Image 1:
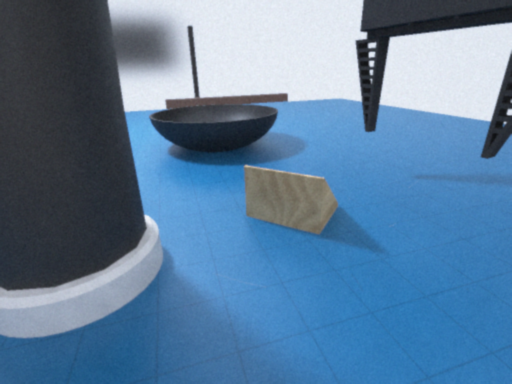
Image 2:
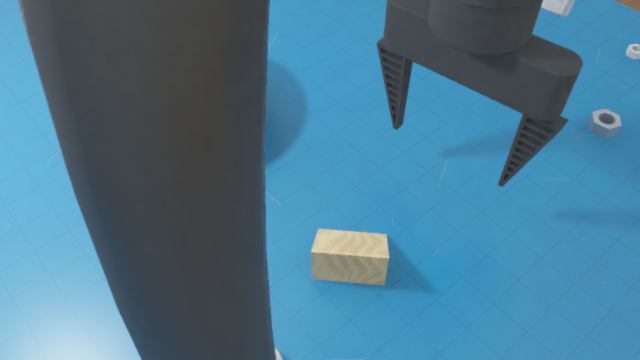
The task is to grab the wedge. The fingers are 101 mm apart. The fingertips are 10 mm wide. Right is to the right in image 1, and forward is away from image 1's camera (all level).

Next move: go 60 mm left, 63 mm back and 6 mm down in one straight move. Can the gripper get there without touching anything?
Yes.
